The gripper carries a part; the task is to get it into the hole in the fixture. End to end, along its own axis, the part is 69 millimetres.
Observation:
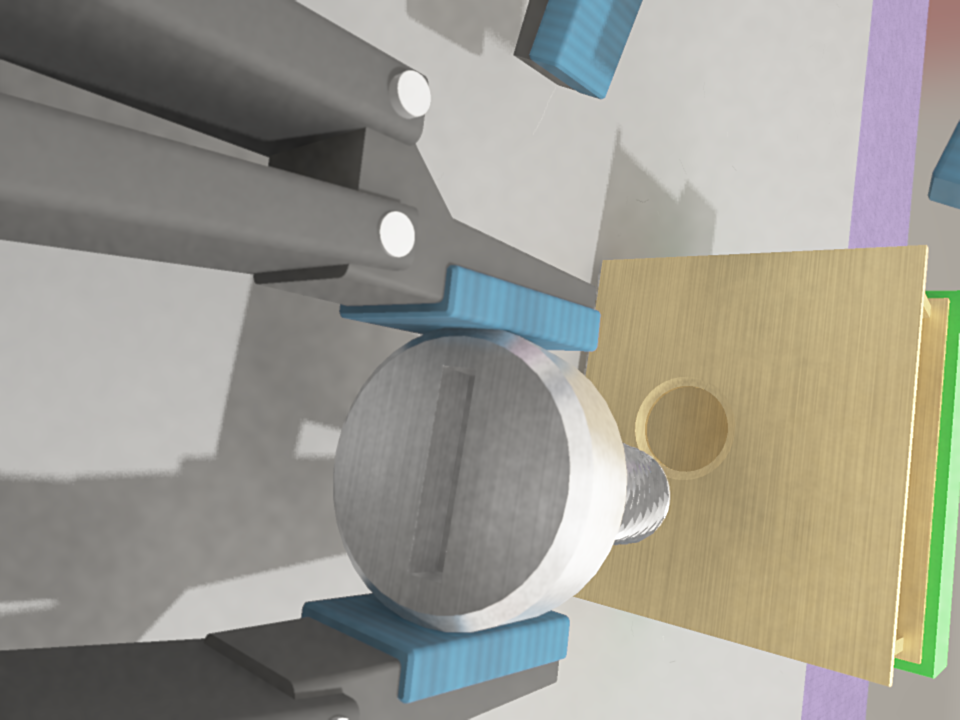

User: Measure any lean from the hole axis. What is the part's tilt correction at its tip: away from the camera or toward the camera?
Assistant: The tip needs 8° toward the camera.
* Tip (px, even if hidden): (623, 494)
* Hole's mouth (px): (683, 427)
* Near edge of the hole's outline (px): (725, 436)
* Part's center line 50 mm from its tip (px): (513, 479)
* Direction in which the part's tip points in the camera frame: [0.49, 0.20, 0.85]
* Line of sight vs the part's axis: 19 degrees
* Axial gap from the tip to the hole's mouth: 25.2 mm
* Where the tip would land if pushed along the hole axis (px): (673, 501)
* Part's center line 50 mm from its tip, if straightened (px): (473, 470)
